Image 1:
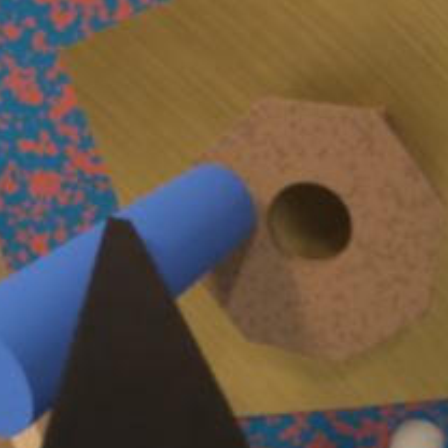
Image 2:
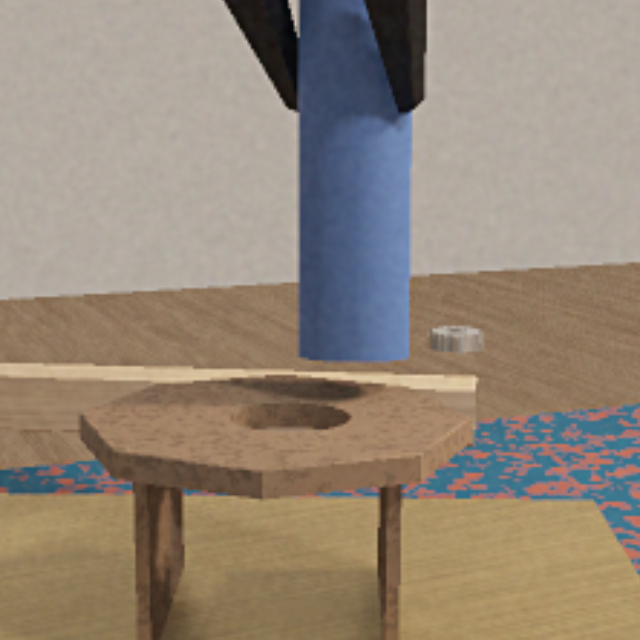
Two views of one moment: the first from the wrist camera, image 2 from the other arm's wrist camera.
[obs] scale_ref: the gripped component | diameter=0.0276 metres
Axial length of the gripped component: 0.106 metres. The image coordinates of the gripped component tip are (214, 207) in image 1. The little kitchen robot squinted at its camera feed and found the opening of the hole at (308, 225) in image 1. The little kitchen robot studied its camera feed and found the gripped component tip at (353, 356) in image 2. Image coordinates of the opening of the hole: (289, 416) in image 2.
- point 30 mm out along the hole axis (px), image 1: (286, 258)
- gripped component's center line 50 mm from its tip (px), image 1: (130, 267)
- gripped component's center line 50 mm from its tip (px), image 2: (354, 152)
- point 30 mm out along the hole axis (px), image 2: (289, 288)
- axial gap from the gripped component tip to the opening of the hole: 9.3 mm
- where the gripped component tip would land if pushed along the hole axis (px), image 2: (352, 393)
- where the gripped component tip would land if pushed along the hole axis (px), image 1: (223, 199)

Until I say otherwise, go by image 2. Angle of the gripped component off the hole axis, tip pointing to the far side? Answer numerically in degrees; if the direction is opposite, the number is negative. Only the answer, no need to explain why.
-5.8

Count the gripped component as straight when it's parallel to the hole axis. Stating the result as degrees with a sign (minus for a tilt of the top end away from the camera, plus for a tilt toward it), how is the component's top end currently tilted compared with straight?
-5.8°

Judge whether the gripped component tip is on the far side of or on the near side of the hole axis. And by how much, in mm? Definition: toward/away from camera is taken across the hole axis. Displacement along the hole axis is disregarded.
far side, 24.9 mm

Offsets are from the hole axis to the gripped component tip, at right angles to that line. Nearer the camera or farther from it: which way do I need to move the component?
Nearer the camera.
